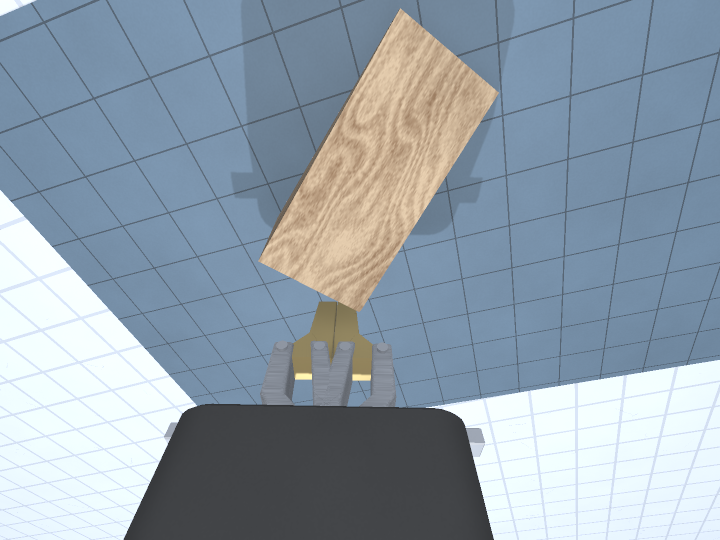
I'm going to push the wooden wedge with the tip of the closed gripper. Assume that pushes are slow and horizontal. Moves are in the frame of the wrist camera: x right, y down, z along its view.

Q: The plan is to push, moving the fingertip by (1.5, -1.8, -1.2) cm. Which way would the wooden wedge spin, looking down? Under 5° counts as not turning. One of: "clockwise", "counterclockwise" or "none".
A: counterclockwise
